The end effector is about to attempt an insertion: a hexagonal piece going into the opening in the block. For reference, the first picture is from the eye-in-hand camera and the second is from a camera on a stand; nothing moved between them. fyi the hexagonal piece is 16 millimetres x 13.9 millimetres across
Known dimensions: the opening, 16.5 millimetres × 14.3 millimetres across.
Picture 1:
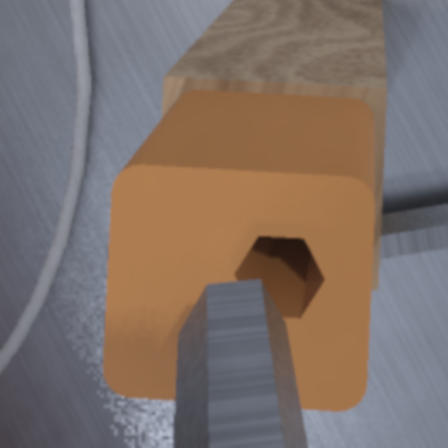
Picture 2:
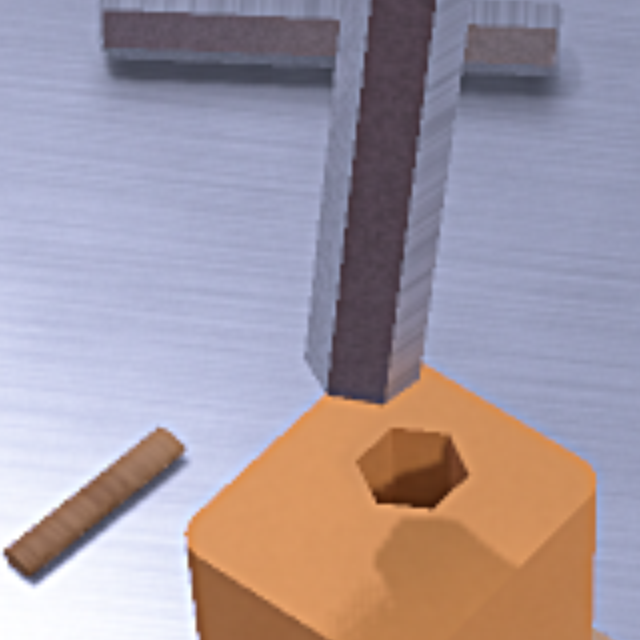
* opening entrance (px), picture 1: (279, 277)
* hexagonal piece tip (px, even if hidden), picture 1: (232, 323)
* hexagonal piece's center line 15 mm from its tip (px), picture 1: (237, 393)
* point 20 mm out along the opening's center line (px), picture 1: (263, 352)
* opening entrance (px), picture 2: (412, 468)
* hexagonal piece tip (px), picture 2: (361, 375)
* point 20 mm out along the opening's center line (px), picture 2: (409, 374)
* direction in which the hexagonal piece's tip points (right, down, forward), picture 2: [-0.18, 0.69, 0.70]
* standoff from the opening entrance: 20.8 mm
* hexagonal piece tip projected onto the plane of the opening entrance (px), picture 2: (366, 473)
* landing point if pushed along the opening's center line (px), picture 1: (254, 250)
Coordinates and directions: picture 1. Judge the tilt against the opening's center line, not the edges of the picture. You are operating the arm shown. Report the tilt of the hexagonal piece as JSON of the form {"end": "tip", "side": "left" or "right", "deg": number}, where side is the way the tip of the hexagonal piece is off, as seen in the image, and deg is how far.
{"end": "tip", "side": "left", "deg": 13}
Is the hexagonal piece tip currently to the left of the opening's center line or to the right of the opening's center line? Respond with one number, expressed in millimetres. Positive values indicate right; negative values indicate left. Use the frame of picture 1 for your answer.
-5.6
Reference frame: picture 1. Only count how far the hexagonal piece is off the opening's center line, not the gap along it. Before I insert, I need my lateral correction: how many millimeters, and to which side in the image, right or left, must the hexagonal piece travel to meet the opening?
5.6 mm, right
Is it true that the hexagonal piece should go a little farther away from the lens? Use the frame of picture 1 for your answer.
Yes
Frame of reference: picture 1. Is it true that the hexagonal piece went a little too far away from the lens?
No
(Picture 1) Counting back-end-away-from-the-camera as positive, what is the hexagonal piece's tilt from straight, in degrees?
-3 degrees
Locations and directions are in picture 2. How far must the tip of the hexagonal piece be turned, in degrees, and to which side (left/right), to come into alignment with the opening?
8 degrees, right
